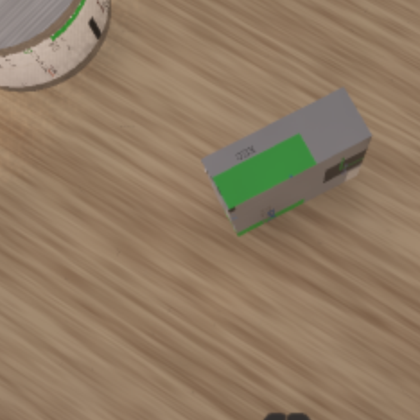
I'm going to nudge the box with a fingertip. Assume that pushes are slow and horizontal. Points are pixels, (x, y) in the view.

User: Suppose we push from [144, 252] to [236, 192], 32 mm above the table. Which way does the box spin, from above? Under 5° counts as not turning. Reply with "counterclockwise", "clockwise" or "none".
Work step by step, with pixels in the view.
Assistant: In the view, it goes mostly right.
The center of mass is at [286, 168]. Projected to the push's height, it's at [286, 159].
The push's line passes through the center of mass.
Pushing right, through the center of mass, slides it with almost no turn.
Answer: none
